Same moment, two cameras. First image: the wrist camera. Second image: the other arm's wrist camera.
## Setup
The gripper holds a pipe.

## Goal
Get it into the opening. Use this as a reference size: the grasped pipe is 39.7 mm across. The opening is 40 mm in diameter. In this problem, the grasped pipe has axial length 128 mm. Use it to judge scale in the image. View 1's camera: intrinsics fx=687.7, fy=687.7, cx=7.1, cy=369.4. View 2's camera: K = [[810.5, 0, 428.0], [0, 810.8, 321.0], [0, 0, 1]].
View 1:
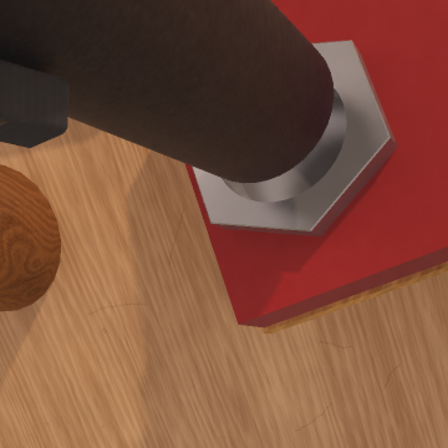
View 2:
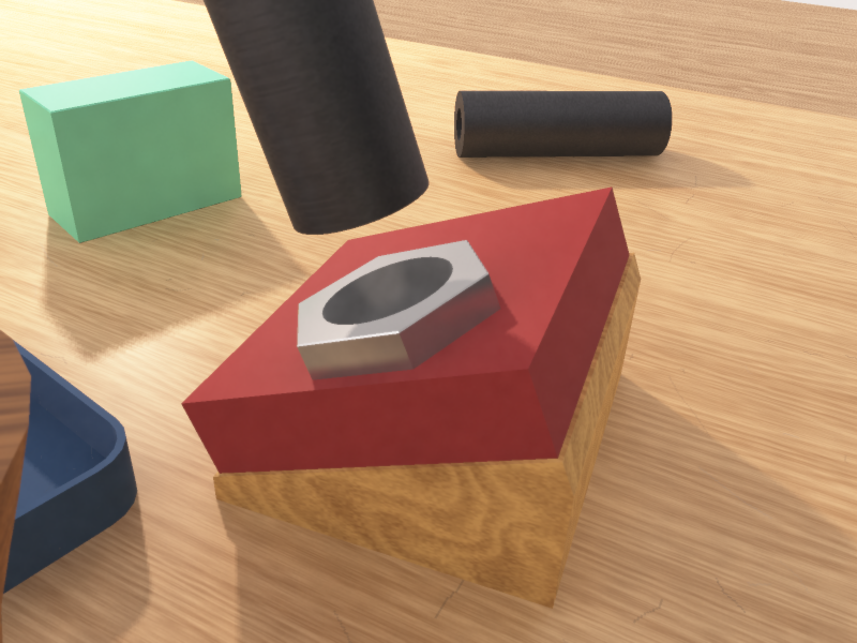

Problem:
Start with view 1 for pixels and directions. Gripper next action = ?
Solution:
Tilt the pipe's tail end 3° up in the image, pivoting on its leading end. Shift the pipe 3 mm left. Then guide it straight in.
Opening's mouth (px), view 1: (276, 137)
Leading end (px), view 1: (257, 110)
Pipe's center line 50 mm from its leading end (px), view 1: (179, 58)
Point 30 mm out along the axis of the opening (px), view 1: (241, 109)
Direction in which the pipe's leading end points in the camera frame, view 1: [0.63, -0.07, 0.78]
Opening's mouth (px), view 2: (387, 289)
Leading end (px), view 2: (360, 202)
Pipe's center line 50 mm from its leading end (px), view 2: (296, 20)
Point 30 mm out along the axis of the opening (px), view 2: (348, 193)
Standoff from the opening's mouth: 26 mm
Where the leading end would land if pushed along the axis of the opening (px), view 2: (392, 284)
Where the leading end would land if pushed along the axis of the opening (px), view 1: (286, 134)
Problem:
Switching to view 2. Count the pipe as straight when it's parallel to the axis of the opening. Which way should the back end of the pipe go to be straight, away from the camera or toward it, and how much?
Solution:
Away from the camera, 3 degrees.
